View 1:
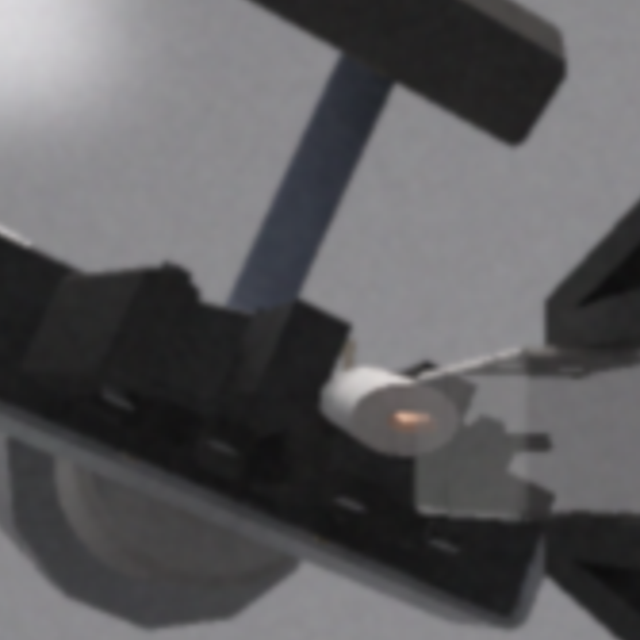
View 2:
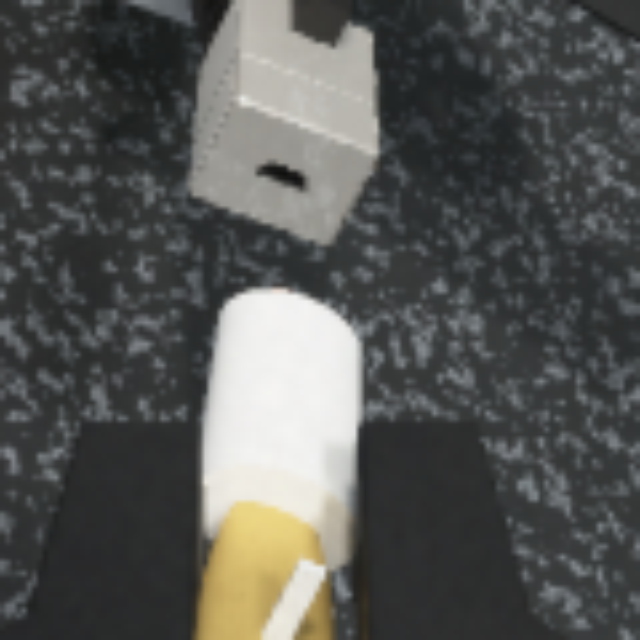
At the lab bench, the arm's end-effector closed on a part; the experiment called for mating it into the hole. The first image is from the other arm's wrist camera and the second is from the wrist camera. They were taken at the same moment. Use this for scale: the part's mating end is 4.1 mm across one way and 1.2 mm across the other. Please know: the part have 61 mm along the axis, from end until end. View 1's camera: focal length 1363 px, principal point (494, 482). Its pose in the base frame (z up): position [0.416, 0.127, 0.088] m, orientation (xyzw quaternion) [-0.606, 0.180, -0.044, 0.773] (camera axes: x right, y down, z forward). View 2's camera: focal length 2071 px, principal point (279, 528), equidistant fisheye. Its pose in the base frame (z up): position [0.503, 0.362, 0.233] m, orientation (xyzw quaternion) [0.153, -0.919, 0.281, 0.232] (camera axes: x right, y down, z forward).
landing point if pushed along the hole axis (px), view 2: (294, 154)
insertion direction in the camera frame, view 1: [0.33, 0.00, -0.94]
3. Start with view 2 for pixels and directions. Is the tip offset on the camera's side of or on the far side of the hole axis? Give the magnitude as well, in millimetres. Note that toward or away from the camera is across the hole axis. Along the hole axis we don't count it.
2.2 mm to the camera's side
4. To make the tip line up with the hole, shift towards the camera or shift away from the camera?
away
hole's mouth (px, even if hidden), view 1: (497, 444)
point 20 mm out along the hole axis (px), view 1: (427, 449)
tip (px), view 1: (419, 425)
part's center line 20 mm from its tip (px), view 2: (283, 419)
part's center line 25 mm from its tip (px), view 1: (377, 405)
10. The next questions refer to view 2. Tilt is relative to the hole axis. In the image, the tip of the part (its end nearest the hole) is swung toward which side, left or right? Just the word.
right
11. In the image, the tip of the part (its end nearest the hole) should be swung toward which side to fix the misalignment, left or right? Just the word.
left
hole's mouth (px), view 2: (283, 175)
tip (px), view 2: (292, 299)
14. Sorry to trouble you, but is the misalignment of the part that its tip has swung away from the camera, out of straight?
Yes
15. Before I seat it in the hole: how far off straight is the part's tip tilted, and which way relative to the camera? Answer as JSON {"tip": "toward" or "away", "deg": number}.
{"tip": "away", "deg": 9}
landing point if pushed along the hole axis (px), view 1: (497, 414)
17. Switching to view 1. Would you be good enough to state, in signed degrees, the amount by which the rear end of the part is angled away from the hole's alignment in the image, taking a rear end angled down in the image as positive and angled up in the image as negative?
-7°
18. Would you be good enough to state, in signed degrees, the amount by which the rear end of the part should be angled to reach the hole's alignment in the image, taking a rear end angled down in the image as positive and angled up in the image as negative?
+7°
